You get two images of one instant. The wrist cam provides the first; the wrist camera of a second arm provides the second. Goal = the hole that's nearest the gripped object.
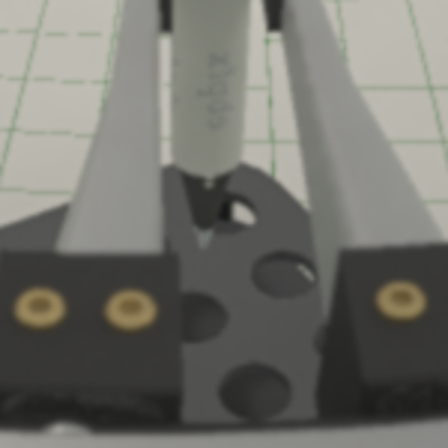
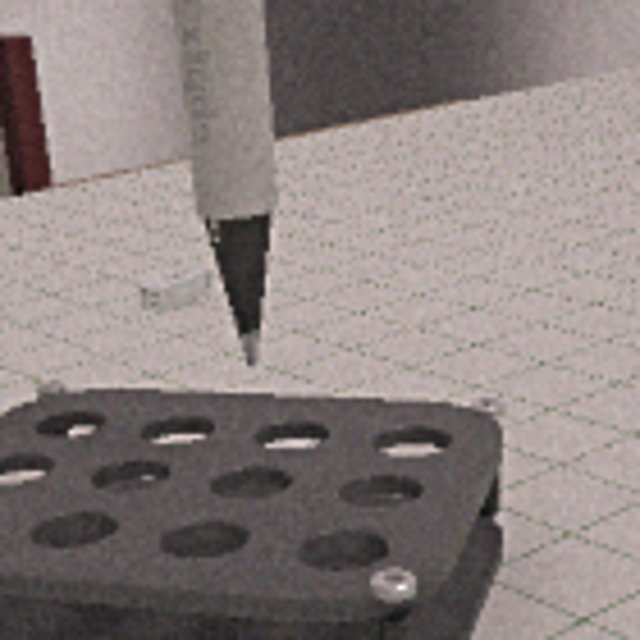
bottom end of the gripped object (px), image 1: [203, 246]
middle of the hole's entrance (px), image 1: [192, 315]
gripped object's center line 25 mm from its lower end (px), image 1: [206, 158]
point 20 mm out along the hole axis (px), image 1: [194, 255]
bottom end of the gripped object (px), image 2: [252, 367]
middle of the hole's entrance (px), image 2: [251, 481]
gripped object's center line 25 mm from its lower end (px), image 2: [238, 221]
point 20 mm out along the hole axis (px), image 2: [242, 375]
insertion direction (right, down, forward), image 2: [0.07, 0.87, 0.49]
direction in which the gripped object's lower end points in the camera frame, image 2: [0.09, 0.87, 0.49]
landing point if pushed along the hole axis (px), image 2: [261, 482]
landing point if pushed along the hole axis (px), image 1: [200, 312]
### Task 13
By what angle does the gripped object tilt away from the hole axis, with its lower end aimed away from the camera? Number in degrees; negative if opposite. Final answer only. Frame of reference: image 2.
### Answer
0
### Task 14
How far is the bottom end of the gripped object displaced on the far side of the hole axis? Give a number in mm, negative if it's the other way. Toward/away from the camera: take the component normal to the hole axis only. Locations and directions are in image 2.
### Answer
-0.7
